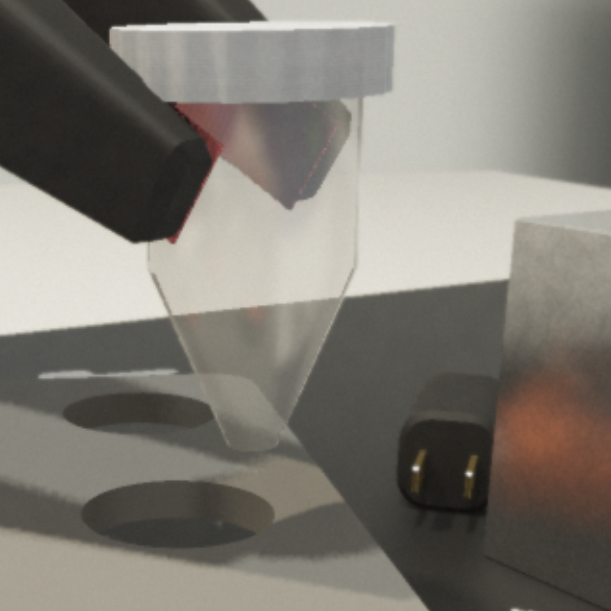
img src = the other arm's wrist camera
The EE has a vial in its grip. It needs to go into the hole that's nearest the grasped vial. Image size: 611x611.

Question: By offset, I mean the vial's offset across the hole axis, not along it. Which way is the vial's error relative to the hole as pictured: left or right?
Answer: Right

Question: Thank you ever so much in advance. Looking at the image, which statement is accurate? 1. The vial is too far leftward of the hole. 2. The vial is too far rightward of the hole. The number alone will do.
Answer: 2

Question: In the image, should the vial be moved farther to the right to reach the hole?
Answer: No

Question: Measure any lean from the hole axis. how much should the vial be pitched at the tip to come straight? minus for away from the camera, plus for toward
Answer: +2°

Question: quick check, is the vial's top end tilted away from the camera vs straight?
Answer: no

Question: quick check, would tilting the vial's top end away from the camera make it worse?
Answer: no

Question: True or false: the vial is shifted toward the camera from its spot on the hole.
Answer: True

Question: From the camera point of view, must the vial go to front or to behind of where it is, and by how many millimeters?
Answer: To behind, 4.9 mm
